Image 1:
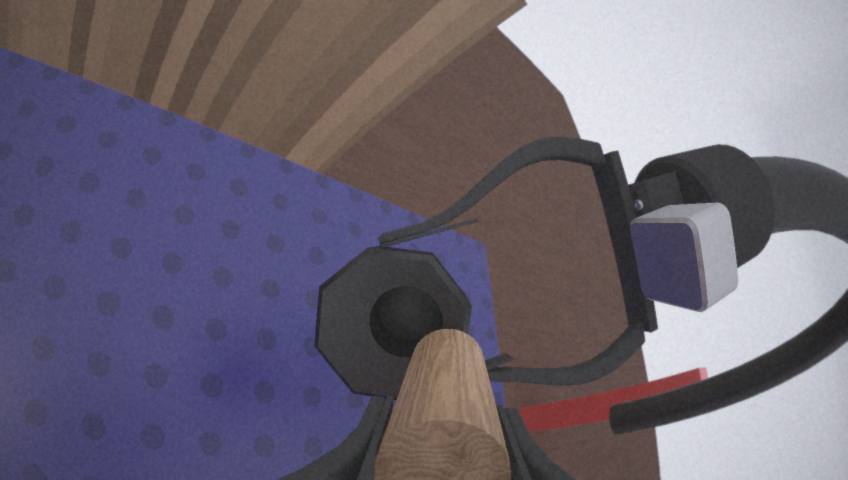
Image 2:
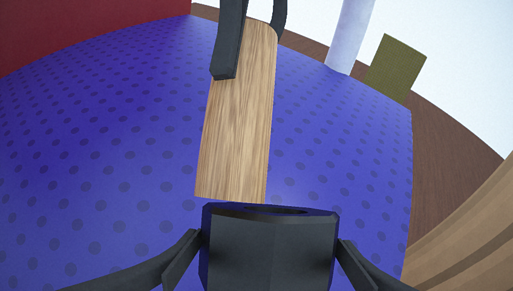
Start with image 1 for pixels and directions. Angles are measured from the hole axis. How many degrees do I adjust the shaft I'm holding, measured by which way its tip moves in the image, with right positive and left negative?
-3°

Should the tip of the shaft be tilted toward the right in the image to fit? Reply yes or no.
no

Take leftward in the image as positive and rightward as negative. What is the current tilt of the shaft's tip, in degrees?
-3°

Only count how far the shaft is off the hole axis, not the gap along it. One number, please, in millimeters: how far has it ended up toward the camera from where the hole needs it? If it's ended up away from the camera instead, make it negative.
-13.0 mm

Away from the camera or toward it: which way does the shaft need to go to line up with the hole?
toward

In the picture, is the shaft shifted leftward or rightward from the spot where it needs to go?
It's shifted rightward.
